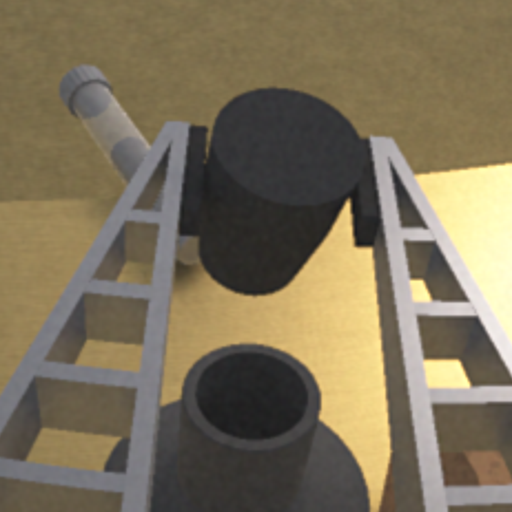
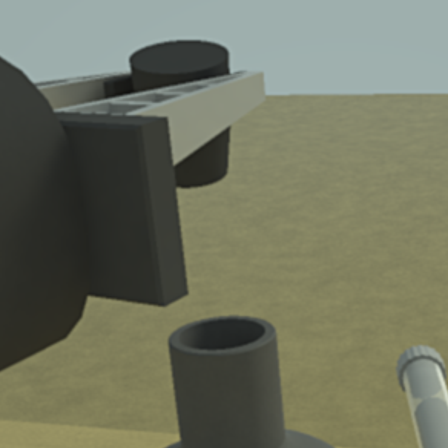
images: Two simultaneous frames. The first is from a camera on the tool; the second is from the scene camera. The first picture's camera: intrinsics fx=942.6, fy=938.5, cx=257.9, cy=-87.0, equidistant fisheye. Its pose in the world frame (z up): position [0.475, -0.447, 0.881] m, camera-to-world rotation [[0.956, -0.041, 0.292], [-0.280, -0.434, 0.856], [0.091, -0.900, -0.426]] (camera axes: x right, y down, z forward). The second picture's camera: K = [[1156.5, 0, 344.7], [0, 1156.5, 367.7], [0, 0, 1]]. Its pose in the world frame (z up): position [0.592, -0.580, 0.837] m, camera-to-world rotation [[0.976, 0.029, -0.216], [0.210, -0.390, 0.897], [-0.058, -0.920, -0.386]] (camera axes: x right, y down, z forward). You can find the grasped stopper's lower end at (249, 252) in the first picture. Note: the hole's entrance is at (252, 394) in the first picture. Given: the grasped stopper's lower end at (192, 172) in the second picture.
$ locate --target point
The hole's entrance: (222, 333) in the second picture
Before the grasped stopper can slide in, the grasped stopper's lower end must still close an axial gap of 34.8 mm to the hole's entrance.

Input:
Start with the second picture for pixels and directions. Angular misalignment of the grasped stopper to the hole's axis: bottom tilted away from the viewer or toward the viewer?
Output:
Away
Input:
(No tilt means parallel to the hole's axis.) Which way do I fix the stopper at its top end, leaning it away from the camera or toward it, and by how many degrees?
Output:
Away from the camera, 11°
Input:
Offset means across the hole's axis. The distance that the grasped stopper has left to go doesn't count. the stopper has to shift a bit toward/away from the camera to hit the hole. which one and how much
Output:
toward, 2.3 mm
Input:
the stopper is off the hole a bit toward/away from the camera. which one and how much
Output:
away, 2.3 mm
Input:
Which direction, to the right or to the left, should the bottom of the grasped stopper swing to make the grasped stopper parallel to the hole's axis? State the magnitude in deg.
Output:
0°
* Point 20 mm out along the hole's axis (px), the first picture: (263, 321)
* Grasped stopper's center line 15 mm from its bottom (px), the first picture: (272, 189)
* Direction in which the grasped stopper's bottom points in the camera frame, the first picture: [-0.21, 0.80, 0.56]
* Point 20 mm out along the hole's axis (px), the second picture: (212, 244)
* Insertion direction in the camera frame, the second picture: [0.06, 0.92, 0.39]
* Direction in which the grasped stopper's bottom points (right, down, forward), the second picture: [0.03, 0.83, 0.56]
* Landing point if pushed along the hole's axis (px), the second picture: (209, 331)
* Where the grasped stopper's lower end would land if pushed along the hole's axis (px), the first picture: (231, 392)
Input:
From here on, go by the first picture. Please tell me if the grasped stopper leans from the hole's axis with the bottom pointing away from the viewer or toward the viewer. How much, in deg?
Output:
9° away
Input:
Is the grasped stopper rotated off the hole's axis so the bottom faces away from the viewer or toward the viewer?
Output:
Away
